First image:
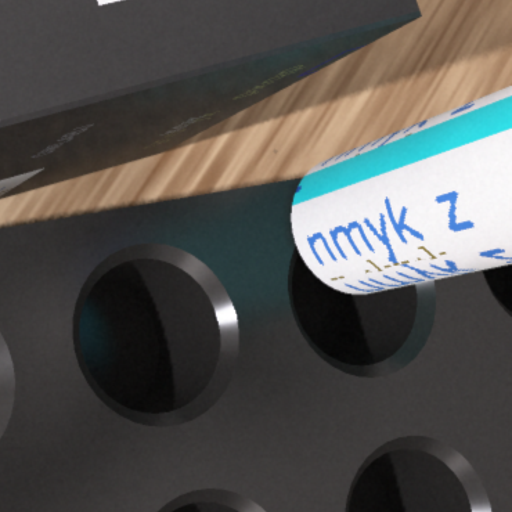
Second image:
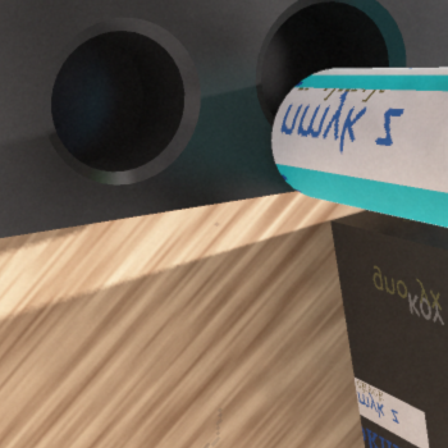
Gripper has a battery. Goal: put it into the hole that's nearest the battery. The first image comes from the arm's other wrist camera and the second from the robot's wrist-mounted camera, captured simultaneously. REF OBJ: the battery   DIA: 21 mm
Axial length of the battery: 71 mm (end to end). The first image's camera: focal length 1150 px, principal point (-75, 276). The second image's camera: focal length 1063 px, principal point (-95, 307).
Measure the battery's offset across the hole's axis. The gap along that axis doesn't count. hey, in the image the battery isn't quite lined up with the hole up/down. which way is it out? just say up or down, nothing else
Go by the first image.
up
